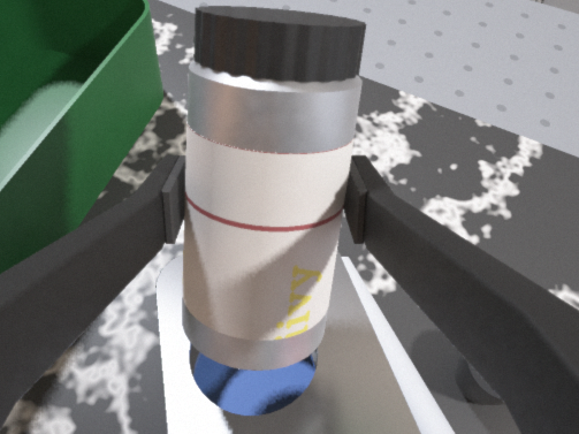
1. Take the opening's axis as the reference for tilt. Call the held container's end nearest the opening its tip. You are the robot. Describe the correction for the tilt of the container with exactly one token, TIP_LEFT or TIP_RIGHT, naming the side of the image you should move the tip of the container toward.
TIP_RIGHT
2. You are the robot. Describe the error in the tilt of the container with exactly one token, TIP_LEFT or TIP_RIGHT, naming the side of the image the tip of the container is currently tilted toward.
TIP_LEFT
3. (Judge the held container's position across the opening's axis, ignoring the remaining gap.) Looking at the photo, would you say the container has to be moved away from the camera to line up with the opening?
Yes
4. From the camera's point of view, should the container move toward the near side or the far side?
Toward the far side.
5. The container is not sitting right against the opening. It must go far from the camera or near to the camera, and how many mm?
Far from the camera, by 5 mm.
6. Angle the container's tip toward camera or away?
away
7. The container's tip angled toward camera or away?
toward
